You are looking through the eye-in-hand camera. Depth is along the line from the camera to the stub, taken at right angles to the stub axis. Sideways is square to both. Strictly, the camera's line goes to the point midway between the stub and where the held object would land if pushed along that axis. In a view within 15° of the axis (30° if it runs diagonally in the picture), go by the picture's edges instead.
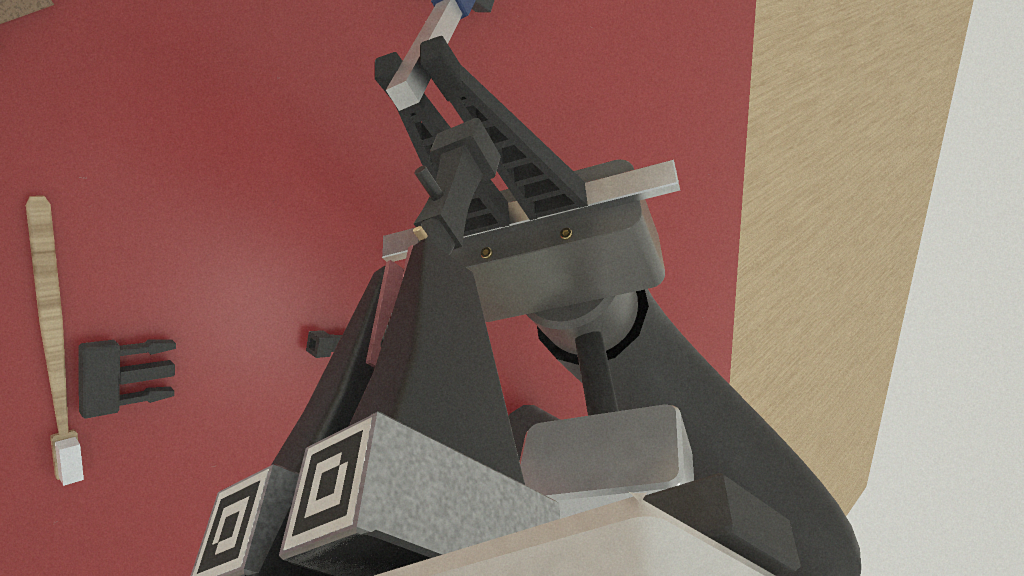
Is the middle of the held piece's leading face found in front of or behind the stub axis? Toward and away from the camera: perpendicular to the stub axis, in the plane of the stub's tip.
Behind
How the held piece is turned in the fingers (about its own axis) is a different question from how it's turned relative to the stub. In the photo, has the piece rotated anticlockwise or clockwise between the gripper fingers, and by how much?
It has rotated 14° clockwise between the fingers.
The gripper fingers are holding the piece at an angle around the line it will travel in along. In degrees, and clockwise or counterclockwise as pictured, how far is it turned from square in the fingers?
14 degrees, clockwise
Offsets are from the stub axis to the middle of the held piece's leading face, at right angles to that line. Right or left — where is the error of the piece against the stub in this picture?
Right
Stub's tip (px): (402, 96)
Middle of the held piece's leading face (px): (469, 145)
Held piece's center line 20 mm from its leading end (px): (455, 185)
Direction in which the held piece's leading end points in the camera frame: [0.13, -0.67, 0.73]
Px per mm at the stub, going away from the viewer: 3.2
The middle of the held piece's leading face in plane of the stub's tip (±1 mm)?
Yes
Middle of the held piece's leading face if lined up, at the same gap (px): (402, 96)
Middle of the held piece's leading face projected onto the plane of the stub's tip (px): (469, 145)
